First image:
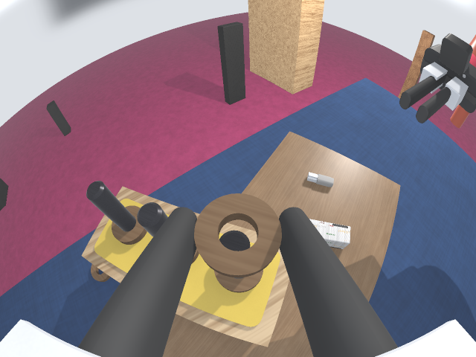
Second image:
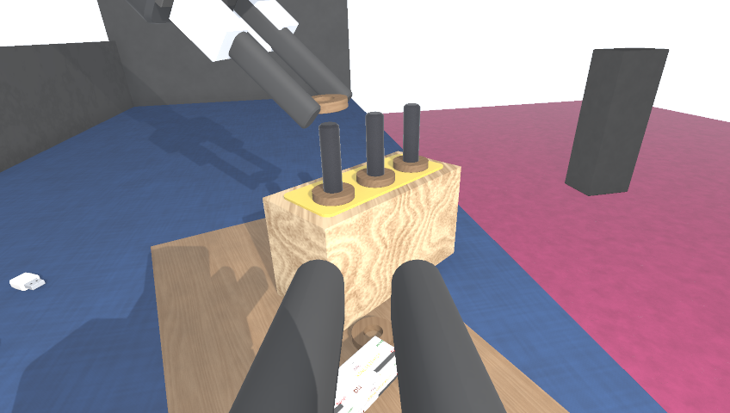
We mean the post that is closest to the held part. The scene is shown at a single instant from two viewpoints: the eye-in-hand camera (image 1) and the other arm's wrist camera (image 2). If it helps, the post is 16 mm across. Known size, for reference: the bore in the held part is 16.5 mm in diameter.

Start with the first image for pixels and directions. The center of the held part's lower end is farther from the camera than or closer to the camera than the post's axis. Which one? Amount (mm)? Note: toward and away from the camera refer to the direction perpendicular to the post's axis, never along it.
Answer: Closer, 1.3 mm

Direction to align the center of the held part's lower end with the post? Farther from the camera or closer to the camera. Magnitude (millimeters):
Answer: Farther, 1.3 mm

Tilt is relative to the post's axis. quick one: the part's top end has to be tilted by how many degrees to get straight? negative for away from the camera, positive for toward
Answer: -2°

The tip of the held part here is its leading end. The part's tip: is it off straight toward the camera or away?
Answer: Away, by 2°.

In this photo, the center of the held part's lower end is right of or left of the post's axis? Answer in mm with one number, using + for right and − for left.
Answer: 2.5
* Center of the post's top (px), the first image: (233,243)
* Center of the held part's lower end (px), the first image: (238,237)
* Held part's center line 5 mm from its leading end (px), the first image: (238,233)
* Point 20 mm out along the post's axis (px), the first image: (230,228)
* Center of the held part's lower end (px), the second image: (324,108)
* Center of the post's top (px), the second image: (328,123)
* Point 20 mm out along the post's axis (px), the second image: (326,96)
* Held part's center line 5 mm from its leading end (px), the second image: (323,101)
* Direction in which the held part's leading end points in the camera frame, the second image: [0.07, 0.89, 0.46]
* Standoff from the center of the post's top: 11.9 mm
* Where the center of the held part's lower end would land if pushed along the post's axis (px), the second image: (325,124)
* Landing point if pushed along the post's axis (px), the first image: (239,245)

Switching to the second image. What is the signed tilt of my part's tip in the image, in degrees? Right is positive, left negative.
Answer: 3°

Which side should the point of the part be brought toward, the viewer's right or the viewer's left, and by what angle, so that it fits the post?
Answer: The viewer's left, 3°
